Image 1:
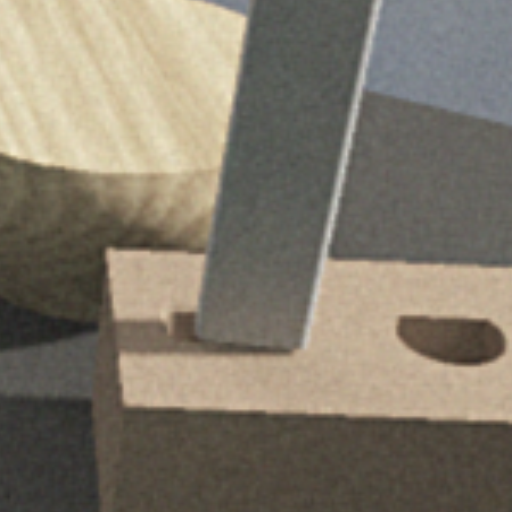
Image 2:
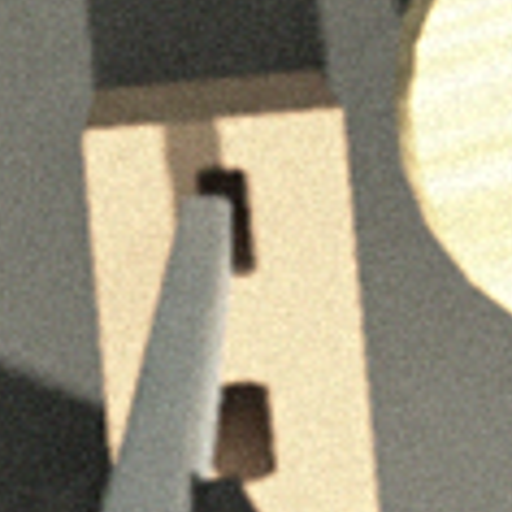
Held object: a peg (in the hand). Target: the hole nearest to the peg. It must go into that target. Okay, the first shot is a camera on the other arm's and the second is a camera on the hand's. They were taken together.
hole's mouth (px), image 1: (223, 324)
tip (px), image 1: (250, 328)
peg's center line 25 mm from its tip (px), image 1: (276, 194)
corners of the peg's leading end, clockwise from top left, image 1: (195, 306), (303, 317), (307, 350), (196, 339)
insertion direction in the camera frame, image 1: [-0.07, 0.90, 0.42]
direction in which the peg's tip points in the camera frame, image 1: [-0.09, 0.85, 0.52]
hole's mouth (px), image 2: (225, 220)
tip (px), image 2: (206, 247)
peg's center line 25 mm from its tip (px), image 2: (194, 311)
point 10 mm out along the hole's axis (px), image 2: (229, 241)
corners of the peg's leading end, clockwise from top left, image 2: (180, 196), (229, 197), (231, 298), (183, 297)
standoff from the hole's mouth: 2 mm
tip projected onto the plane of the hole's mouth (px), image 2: (205, 243)
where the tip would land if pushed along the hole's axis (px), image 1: (249, 338)
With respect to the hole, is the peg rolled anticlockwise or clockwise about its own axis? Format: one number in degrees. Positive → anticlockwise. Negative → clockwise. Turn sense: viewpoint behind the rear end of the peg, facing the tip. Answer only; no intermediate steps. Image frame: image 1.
-4
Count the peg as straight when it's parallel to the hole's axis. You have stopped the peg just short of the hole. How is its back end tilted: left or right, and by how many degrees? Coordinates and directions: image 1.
Right, 2°
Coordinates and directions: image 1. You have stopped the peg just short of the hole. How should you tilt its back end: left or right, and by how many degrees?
Left, 2°
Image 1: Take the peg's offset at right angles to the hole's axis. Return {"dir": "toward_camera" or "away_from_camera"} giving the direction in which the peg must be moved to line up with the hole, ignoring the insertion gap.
{"dir": "away_from_camera"}
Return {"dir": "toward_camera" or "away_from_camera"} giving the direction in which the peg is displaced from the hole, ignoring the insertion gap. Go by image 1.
{"dir": "toward_camera"}
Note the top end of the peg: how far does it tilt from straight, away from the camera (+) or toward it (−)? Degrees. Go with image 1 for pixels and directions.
-6°
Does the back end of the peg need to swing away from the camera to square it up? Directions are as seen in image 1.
Yes
